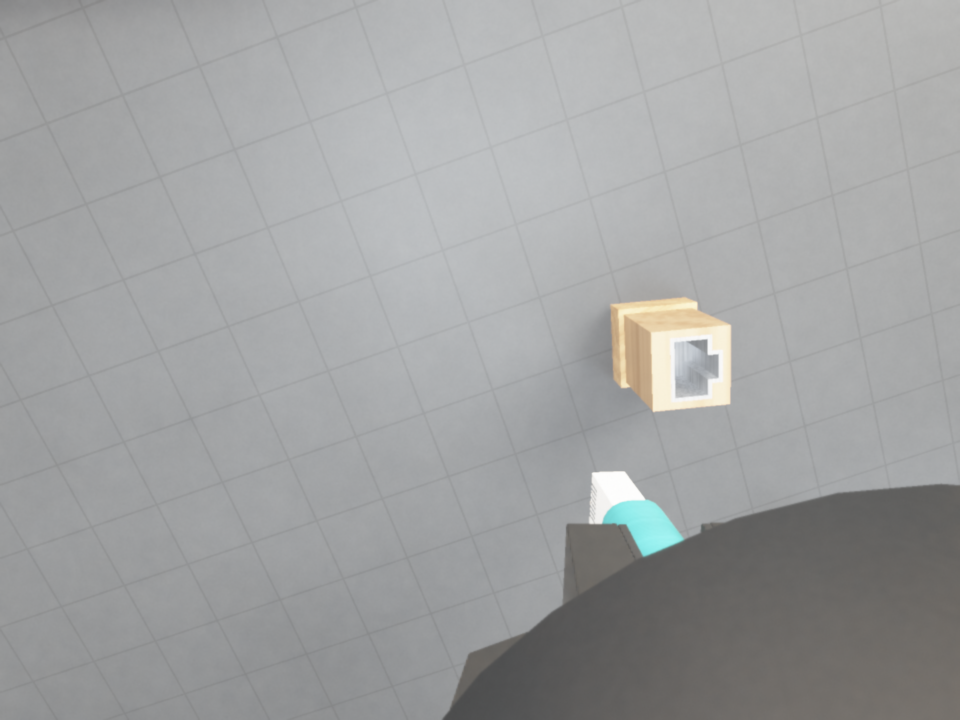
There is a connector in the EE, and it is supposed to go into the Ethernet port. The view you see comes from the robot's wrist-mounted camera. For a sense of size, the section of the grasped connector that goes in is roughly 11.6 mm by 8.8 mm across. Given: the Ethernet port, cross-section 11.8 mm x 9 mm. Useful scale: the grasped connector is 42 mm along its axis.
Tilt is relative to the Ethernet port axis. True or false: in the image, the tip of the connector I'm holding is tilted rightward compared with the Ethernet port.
False
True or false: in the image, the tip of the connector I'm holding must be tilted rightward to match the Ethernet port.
True
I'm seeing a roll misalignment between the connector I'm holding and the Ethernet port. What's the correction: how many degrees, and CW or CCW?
6° CCW
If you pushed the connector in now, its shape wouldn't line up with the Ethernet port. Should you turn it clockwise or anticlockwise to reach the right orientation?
Turn it anticlockwise.
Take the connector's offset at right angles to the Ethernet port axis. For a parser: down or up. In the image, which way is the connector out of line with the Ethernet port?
down
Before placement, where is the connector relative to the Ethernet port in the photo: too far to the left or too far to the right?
It's too far to the left.
